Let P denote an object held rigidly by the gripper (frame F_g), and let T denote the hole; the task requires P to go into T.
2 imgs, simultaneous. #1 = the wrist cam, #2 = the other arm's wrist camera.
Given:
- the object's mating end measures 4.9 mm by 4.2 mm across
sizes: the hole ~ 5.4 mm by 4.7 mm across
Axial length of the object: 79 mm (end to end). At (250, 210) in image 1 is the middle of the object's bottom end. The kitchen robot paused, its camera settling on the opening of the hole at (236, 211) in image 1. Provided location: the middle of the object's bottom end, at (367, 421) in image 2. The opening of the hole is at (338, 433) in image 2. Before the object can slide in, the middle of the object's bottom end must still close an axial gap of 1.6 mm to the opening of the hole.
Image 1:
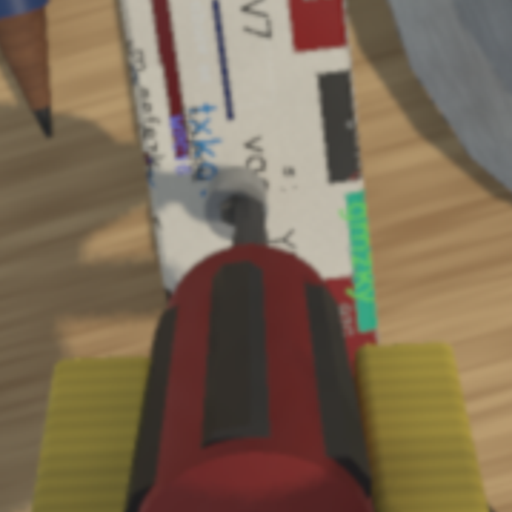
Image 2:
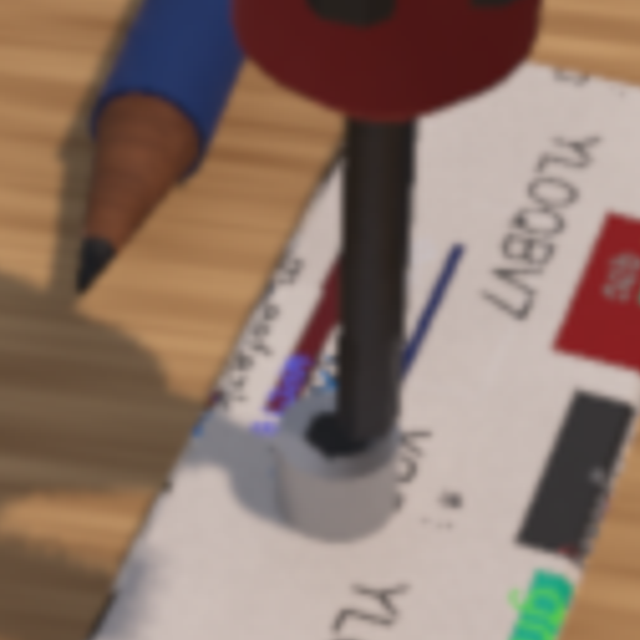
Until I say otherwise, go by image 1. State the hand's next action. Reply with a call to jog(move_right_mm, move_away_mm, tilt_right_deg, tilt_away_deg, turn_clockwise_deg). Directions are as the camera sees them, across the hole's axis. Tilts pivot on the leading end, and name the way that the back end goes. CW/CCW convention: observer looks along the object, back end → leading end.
jog(-1.9, 0.7, 0, 0, -5)
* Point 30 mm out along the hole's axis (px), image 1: (235, 301)
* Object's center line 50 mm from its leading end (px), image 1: (253, 388)
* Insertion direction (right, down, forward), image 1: [-0.04, -0.26, 0.96]
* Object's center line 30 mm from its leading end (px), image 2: (382, 89)
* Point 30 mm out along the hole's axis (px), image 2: (349, 105)
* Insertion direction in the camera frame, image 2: [0.00, 0.62, 0.78]
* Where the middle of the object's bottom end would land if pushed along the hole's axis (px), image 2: (366, 436)
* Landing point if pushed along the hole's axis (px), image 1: (250, 207)
